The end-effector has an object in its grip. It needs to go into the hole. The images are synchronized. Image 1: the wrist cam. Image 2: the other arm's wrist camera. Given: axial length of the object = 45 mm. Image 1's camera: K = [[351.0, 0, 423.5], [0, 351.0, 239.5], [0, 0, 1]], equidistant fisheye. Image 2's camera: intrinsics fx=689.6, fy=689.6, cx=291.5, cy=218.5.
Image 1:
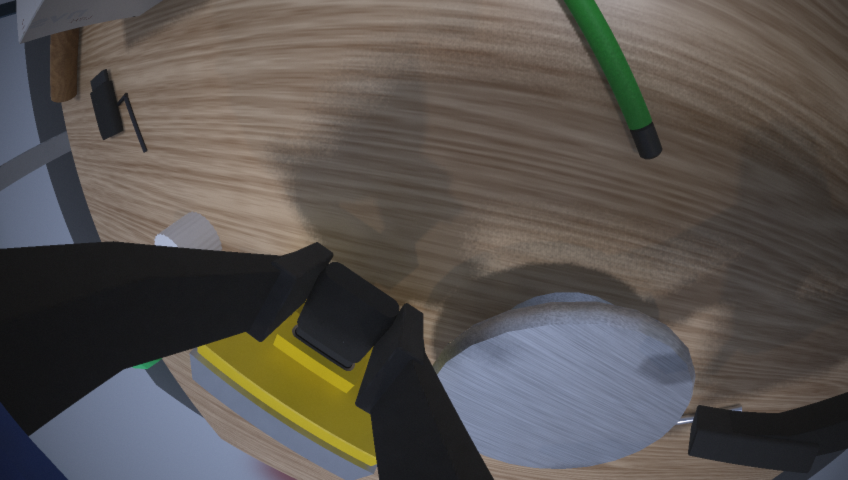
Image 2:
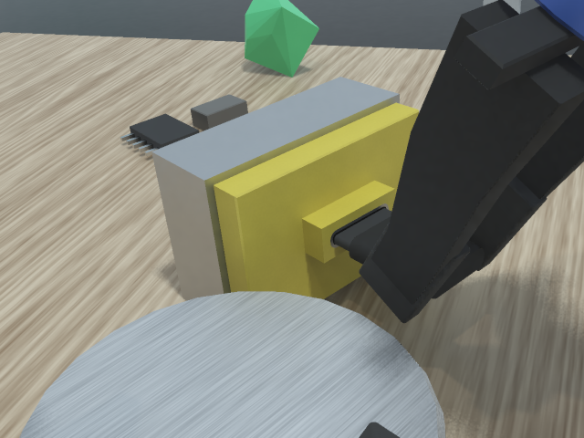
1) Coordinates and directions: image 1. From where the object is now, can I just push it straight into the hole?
Yes. It's lined up and straight, so push it straight in.
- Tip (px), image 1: [323, 347]
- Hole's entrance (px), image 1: [323, 347]
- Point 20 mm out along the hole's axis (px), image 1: [338, 325]
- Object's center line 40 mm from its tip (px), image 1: [357, 297]
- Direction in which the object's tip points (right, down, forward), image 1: [-0.49, 0.65, 0.58]
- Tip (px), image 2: [360, 225]
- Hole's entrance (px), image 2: [360, 225]
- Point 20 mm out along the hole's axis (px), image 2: [400, 244]
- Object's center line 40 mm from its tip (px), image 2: [445, 266]
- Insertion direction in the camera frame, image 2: [-0.65, -0.34, 0.68]
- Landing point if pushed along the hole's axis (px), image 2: [360, 225]
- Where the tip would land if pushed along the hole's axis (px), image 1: [323, 347]
